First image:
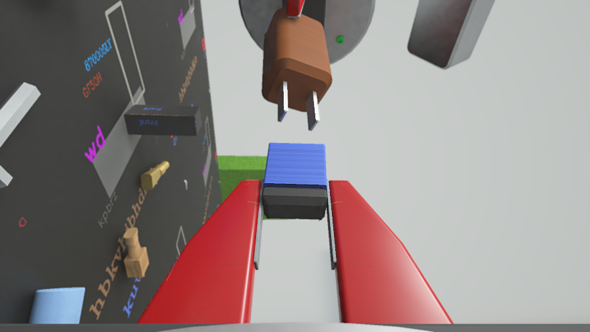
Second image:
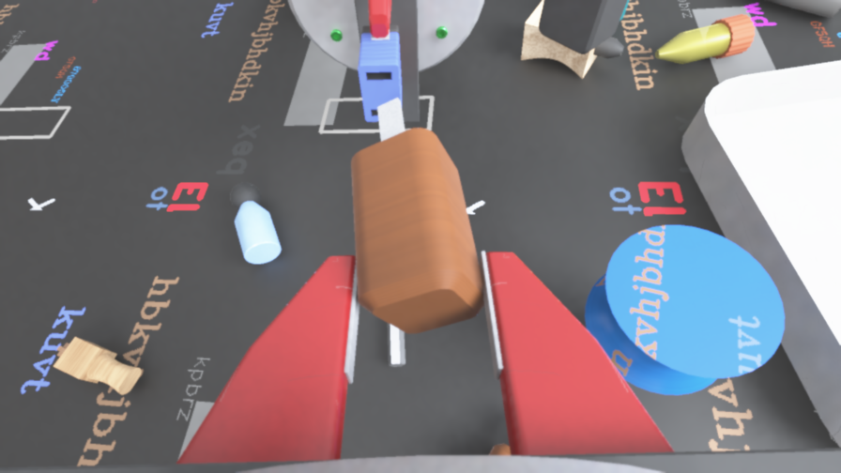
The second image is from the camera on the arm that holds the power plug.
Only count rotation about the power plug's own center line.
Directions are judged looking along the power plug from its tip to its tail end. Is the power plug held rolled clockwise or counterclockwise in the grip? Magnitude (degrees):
clockwise, 24°
